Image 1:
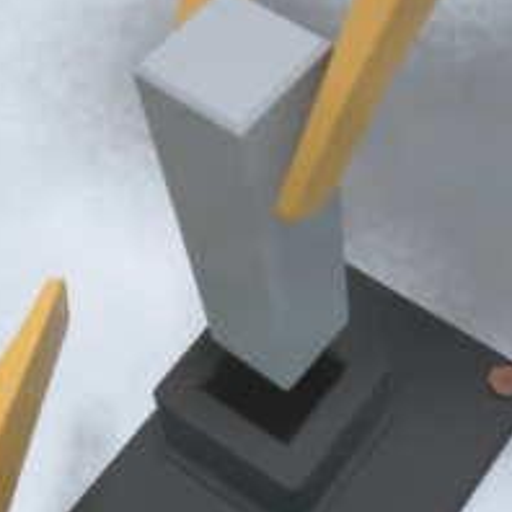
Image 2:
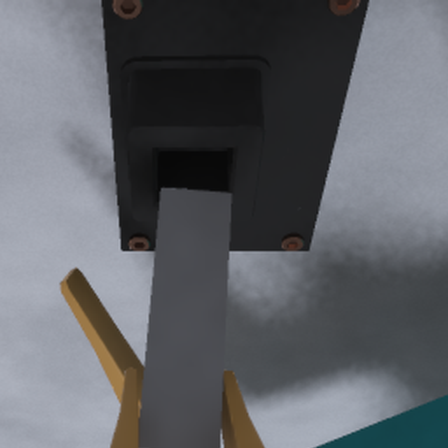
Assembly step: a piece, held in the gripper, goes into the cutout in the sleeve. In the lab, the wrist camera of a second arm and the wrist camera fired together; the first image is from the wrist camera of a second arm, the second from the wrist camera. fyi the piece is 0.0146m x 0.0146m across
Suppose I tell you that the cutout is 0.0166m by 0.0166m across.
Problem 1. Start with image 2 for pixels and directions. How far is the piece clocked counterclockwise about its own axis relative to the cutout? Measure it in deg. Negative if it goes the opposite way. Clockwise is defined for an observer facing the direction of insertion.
-3

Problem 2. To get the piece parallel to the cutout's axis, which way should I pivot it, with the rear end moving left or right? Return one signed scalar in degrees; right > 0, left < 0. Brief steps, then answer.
Tip at (193,210)
50 mm back along its center line: (178,424)
If it were straight, that would be at (193,420)
The difference has a component of 15.3 px left
At about 5.38 px/mm, that's 15.3 / 5.38 = 2.8 mm
Its rear end leans asin(2.8 / 50) = 3° that way, so its tip points right
Final answer: 3

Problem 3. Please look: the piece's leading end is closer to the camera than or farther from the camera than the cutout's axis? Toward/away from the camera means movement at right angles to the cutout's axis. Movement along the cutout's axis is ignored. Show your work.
Image 2: tip at (193,210), cutout at (193,178)
Image 1: tip at (280,332), cutout at (274,375)
Let g be the gap along the axis, d the offset away from image 2's camera, and s the offset to the right in image 2
s ≈ 0.0 mm
In image 2 it looks 6.6 mm out along the axis: 0.72 g + 0.69 d = 6.6
In image 1 it looks 6.5 mm out along the axis: 0.44 g - 0.72 d - 0.54 s = 6.5
Solving: g = 11.2 mm, d = -2.2 mm
Final answer: closer

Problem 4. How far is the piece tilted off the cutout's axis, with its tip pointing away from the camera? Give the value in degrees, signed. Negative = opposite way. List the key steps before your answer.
If it were straight, the piece would be seen about 48° from end-on
It's seen about 51° from end-on
Its rear end leans 51 - 48 = 3° farther from the camera, so its tip points closer to the camera
Final answer: -3
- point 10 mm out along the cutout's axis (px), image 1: (272,346)
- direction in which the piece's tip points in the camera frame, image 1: [0.08, 0.46, 0.89]
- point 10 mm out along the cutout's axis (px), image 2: (193,213)
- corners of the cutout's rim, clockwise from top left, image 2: (155,150), (233,149), (228,204), (156,204)
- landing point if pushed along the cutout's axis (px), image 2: (193,171)
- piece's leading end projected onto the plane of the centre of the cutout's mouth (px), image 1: (281,365)

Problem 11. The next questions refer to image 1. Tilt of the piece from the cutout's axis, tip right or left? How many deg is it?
4 deg right

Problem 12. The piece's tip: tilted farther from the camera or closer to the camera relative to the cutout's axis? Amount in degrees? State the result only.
0 deg

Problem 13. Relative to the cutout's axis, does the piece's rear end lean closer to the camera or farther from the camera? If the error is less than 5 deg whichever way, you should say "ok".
ok
